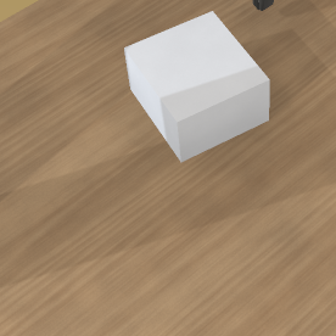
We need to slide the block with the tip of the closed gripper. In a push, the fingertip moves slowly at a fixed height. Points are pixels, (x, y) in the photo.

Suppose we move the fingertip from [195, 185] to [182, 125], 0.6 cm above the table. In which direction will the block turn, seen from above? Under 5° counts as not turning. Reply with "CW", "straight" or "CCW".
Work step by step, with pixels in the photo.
In the photo, it goes mostly up.
The center of mass is at [197, 84]. Projected to the push's height, it's at [198, 98].
The push's line passes left of the center of mass.
Pushing up, left of the center of mass, turns it clockwise.
Answer: CW
